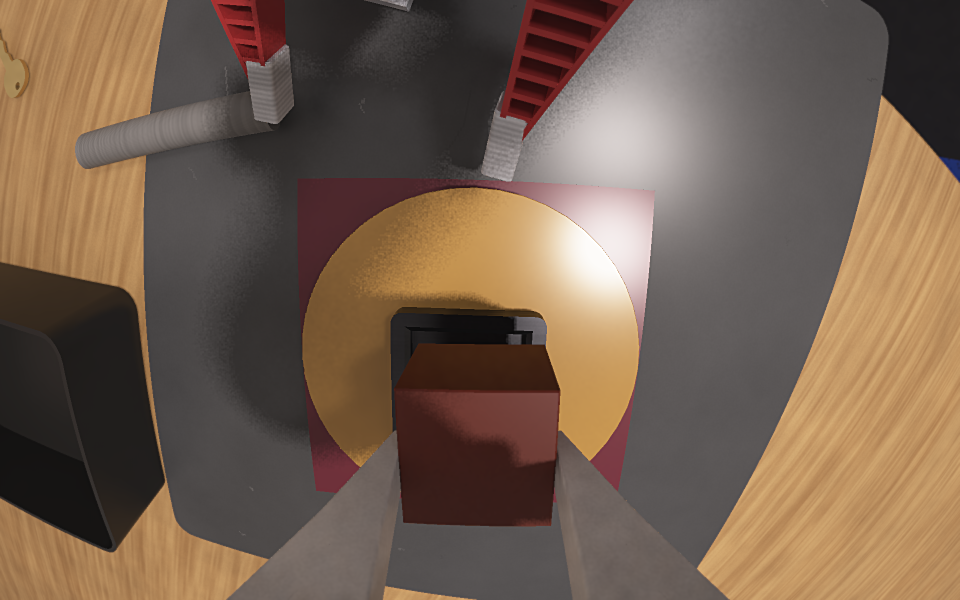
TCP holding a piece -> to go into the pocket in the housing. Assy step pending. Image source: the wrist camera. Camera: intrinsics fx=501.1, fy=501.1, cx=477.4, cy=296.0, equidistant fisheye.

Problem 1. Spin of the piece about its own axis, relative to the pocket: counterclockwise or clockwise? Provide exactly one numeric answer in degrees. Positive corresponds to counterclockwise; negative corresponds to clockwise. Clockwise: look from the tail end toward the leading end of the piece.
2
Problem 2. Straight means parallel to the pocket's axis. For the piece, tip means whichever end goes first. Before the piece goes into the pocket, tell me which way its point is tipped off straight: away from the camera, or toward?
Away
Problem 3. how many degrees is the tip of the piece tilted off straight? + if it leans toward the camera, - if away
-2°
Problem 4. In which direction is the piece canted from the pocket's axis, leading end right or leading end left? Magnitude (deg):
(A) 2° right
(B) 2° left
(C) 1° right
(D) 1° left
A
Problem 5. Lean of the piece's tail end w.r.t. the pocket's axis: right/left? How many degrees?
Left, 2°
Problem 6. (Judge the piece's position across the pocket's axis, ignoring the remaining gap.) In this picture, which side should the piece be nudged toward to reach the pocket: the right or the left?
It should be nudged toward the left.
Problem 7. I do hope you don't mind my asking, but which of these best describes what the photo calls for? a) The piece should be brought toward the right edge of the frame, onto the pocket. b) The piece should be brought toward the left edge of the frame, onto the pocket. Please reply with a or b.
b
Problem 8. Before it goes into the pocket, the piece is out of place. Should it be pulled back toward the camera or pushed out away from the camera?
Pushed out
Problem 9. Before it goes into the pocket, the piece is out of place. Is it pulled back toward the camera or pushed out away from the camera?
Pulled back
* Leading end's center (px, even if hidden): (481, 402)
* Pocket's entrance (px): (466, 388)
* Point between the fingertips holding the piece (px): (477, 444)
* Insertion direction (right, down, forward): [0.00, -0.21, 0.98]
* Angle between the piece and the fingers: 12°
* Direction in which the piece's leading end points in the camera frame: [0.03, -0.18, 0.98]
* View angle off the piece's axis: 22°
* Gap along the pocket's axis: 23.6 mm
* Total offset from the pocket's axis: 7.3 mm
